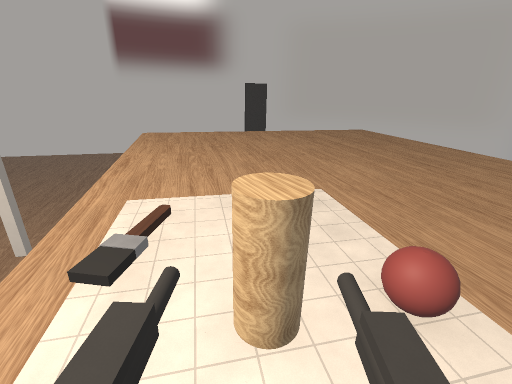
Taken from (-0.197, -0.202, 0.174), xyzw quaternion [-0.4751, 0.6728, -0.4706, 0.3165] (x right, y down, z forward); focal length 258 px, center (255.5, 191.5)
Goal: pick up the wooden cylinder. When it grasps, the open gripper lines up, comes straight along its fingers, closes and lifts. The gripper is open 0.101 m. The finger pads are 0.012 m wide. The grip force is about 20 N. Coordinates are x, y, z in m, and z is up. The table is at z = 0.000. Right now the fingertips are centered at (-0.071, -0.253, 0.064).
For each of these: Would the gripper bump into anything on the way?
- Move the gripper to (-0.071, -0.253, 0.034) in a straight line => No
